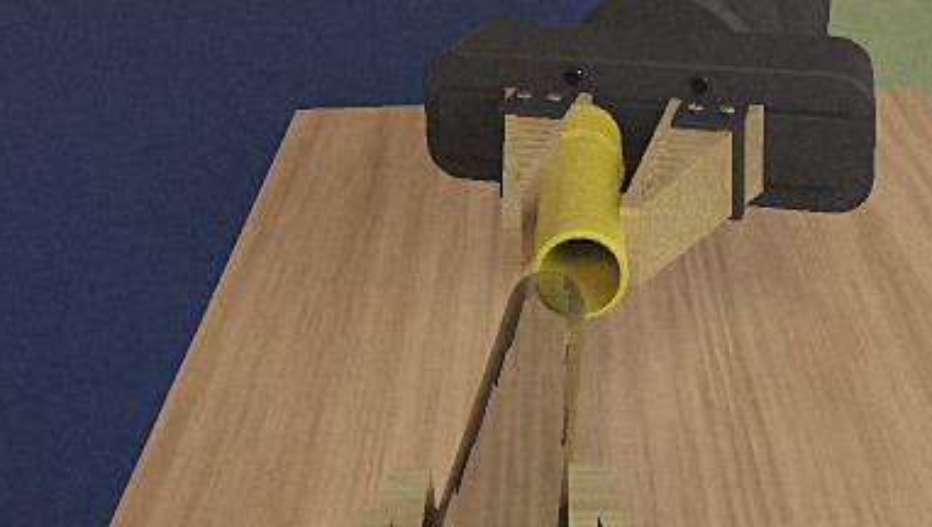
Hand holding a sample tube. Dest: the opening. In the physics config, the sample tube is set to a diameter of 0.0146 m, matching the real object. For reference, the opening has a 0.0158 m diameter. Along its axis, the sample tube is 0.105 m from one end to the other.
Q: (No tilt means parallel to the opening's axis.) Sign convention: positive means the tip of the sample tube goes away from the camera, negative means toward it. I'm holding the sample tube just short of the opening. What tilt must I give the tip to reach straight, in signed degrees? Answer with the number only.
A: -14
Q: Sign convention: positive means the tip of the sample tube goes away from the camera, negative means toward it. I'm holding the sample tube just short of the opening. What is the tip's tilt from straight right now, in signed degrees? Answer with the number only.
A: 14
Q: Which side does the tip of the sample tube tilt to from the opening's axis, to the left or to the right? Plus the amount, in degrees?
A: 2° right
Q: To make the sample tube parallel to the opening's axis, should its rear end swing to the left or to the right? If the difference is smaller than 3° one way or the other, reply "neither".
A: neither
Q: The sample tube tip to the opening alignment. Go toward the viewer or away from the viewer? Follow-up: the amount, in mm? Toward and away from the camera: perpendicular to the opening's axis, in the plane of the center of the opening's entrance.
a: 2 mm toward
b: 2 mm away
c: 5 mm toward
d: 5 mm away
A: c
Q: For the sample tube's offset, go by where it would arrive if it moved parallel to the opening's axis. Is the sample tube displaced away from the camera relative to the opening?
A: Yes
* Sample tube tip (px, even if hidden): (546, 308)
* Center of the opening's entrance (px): (579, 276)
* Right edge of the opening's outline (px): (621, 277)
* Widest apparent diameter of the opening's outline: 83 px
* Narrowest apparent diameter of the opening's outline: 77 px
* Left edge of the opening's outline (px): (538, 275)
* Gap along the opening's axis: 3 mm
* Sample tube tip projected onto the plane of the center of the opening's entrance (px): (547, 298)
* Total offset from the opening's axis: 8 mm
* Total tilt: 14°
